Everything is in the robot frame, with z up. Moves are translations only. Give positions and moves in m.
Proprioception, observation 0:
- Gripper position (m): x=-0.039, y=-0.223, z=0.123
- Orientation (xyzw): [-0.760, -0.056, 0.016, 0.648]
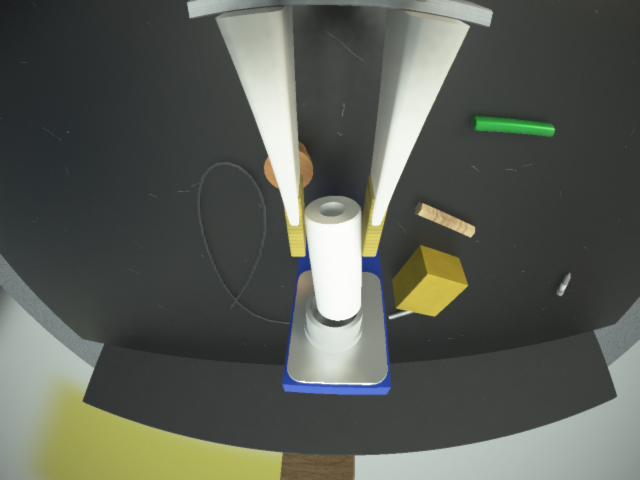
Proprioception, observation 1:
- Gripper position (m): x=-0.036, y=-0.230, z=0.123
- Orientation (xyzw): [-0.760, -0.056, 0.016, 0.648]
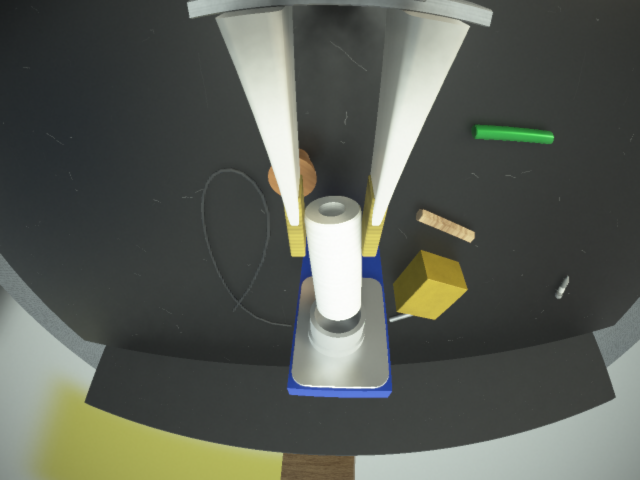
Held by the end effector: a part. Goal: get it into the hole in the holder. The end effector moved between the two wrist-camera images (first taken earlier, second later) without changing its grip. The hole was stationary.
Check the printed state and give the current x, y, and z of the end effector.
x=-0.036, y=-0.230, z=0.123
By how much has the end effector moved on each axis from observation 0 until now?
x=0.003, y=-0.007, z=0.000
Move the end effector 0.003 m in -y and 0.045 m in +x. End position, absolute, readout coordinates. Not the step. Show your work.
Now at x=-0.036, y=-0.230, z=0.123
Move by x=0.045, y=-0.003, z=0.000
x: -0.036 + 0.045 = 0.009
y: -0.230 - 0.003 = -0.233
z: 0.123 + 0.000 = 0.123
So: x=0.009, y=-0.233, z=0.123
